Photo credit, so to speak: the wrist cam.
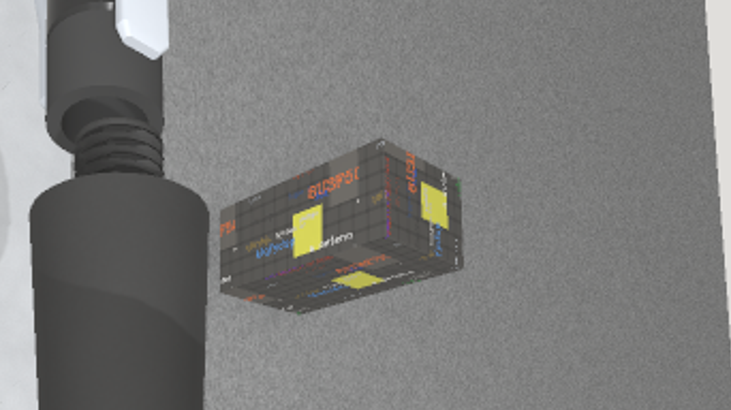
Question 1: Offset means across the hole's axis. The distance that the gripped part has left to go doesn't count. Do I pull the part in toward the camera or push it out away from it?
Push it out away from the camera, 7.3 mm.
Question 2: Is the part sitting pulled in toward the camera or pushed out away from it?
Pulled in toward the camera, 7.3 mm.
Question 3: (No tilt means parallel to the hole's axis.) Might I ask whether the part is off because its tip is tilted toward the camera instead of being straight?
Yes
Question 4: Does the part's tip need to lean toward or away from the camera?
It needs to lean away from the camera.
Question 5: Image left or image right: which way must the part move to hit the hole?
Image left
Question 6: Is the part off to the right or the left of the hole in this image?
The right
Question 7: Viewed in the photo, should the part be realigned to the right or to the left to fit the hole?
Left
